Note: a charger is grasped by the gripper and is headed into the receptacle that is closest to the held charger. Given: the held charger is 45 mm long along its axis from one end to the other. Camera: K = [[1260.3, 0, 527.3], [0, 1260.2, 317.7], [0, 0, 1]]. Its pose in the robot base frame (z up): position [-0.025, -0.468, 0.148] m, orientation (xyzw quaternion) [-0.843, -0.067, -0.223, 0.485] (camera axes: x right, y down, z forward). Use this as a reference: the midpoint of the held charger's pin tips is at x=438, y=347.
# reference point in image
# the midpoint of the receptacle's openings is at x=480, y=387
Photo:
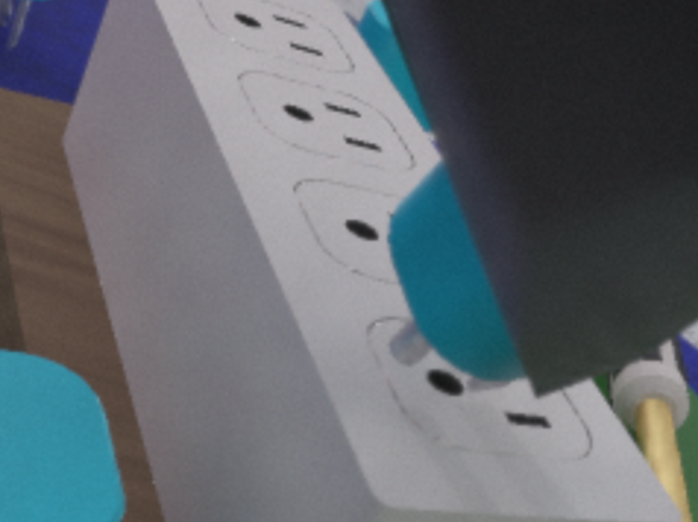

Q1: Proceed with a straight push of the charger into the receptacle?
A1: No. Tilt the charger's back end 15.0° left and 20.6° to the far side, pivoting on its bottom. Turn it 13.4° clockwise, as seen from its back end. Shift the charger 8 mm right and 6 mm to the far side. Then slide it straight in.
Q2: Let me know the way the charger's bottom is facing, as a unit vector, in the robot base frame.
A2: [-0.14, 0.40, -0.90]
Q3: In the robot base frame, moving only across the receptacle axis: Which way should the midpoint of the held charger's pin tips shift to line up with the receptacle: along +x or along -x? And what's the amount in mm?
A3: +x, 9 mm
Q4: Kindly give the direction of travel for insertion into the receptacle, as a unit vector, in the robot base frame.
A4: [0.00, 0.00, -1.00]
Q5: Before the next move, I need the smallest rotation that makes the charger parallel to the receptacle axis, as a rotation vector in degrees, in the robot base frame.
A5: [-24, -8, 0]
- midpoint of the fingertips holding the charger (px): x=538, y=264
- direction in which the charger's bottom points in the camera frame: [-0.56, 0.45, 0.69]
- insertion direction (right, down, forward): [-0.44, 0.79, 0.43]
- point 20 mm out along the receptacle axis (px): x=544, y=272
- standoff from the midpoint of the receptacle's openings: 6 mm
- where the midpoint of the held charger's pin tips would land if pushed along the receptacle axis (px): x=422, y=378
